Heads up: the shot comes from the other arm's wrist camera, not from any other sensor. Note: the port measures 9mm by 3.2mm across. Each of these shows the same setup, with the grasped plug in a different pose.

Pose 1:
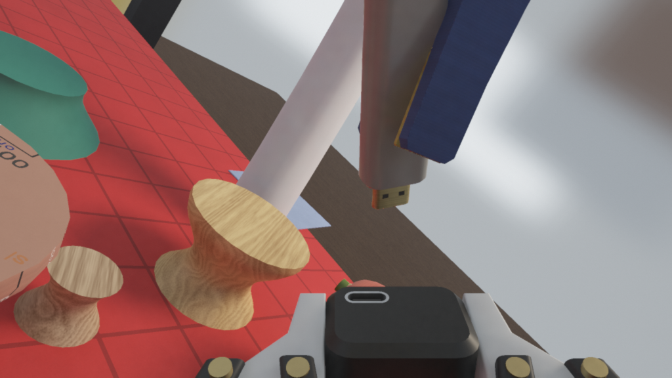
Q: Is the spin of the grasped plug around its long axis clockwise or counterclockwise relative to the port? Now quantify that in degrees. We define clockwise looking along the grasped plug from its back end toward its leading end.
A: Counterclockwise, 18°

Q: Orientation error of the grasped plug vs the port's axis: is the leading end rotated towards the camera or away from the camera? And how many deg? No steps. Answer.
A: Away, 12°

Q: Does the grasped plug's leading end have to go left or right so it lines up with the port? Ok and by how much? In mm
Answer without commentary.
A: Left, 4.4 mm

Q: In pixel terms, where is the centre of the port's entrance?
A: [366, 297]

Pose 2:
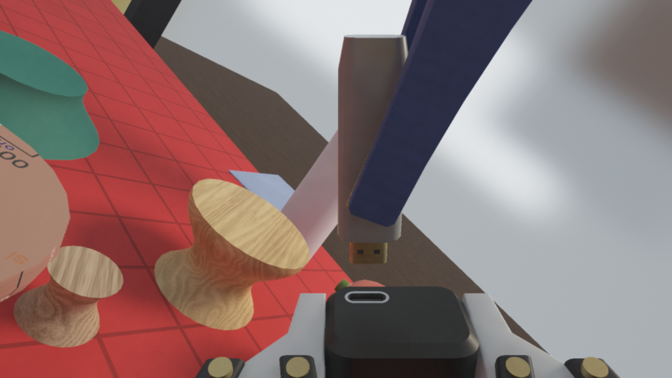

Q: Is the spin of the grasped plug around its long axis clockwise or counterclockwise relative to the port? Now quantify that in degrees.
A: 0°

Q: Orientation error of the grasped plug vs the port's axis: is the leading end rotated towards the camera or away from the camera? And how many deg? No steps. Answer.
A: 0°

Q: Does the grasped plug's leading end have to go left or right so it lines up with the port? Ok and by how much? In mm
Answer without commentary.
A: 0.0 mm

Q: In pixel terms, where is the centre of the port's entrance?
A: [366, 297]

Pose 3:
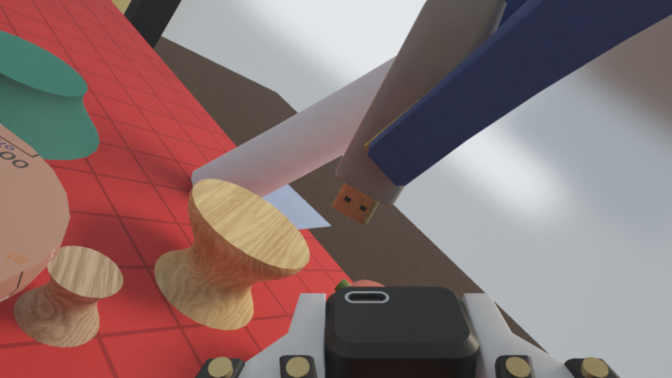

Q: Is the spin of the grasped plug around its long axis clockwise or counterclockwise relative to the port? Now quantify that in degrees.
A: Clockwise, 13°

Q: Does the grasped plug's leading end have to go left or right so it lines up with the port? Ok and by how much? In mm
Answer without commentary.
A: Right, 4.3 mm

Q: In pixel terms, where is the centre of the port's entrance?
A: [366, 297]

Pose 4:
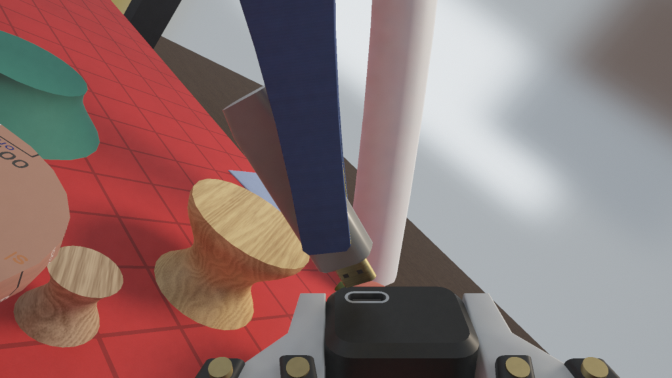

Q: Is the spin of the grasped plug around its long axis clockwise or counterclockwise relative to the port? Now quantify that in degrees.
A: Clockwise, 15°

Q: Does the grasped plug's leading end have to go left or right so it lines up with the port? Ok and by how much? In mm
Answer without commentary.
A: Right, 1.5 mm

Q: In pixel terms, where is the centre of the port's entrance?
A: [366, 297]

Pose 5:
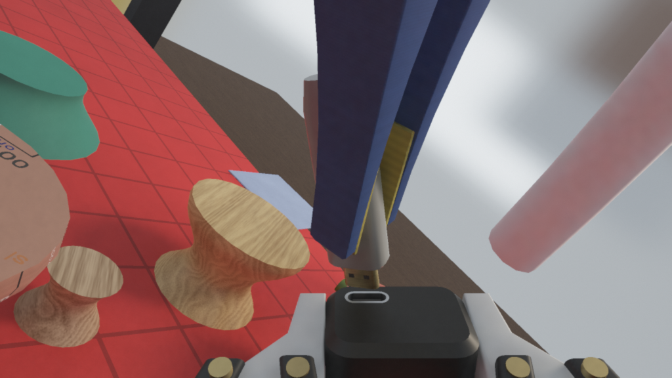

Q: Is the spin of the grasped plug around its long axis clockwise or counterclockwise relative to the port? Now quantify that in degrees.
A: Clockwise, 23°

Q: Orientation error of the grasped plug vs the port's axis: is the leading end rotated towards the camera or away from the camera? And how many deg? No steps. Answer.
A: Away, 1°

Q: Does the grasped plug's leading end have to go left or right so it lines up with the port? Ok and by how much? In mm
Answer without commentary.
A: Right, 1.1 mm

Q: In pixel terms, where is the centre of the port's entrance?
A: [366, 297]

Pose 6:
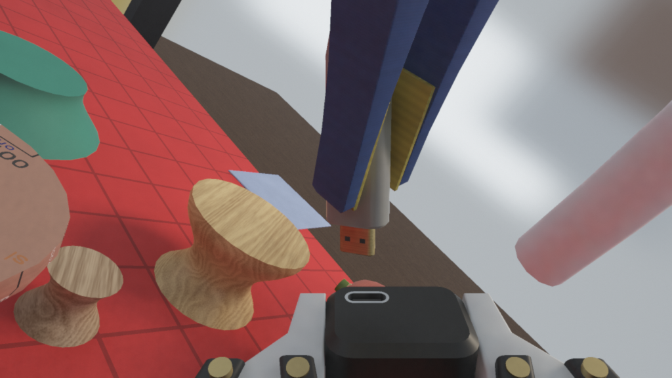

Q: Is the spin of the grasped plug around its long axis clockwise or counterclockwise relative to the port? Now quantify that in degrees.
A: Clockwise, 28°

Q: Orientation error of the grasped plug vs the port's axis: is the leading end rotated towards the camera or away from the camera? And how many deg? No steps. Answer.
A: Towards, 11°

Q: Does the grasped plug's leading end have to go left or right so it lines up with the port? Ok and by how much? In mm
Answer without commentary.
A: Right, 2.5 mm

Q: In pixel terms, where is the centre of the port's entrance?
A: [366, 297]

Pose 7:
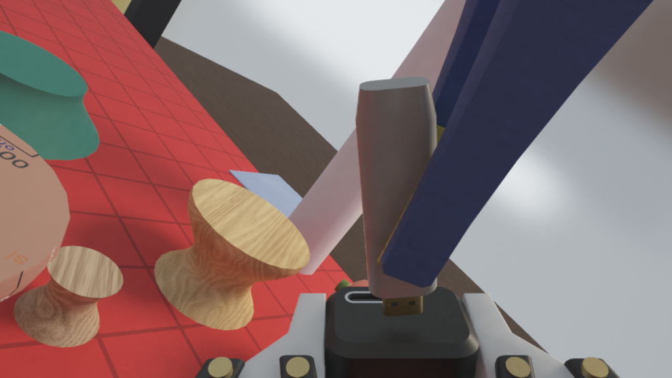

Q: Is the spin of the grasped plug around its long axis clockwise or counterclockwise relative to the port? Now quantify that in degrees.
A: 0°

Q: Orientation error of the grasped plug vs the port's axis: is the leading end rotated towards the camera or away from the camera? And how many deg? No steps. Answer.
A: Away, 4°

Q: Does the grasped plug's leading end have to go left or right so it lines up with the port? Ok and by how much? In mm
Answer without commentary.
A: Left, 8.1 mm

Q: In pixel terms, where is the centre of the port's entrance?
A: [366, 297]

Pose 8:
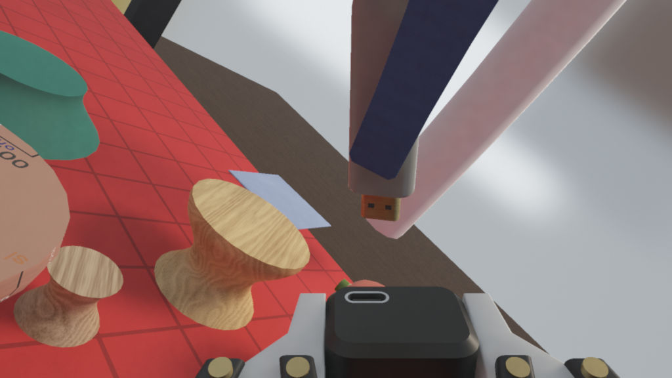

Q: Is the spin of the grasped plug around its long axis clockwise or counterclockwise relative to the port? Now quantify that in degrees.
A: Clockwise, 13°

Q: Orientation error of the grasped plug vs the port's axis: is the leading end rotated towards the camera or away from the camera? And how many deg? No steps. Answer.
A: Away, 3°

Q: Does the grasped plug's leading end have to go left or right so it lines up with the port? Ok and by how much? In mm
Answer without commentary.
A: Left, 2.3 mm

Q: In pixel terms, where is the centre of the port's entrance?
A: [366, 297]
